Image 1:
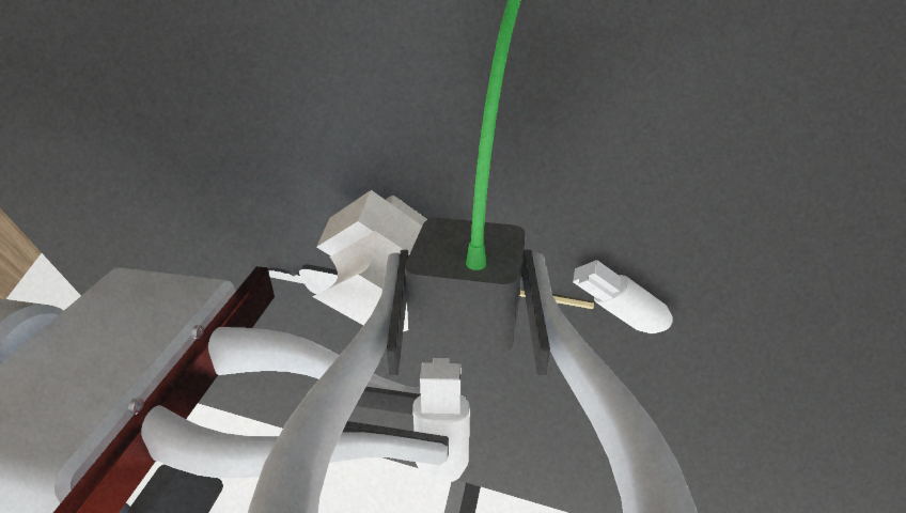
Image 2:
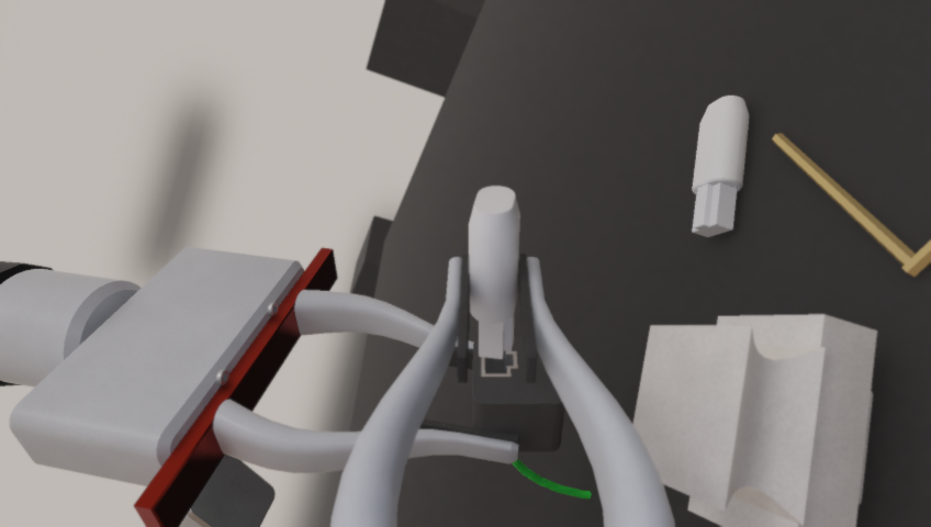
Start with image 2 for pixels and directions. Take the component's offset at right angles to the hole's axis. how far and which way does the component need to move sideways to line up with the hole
0.7 mm right

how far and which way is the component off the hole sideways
0.7 mm left

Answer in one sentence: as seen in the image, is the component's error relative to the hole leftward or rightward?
Its error is leftward.

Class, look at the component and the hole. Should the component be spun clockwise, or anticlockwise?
anticlockwise

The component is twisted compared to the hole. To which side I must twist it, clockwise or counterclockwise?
Counterclockwise

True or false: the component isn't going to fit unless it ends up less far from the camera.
False
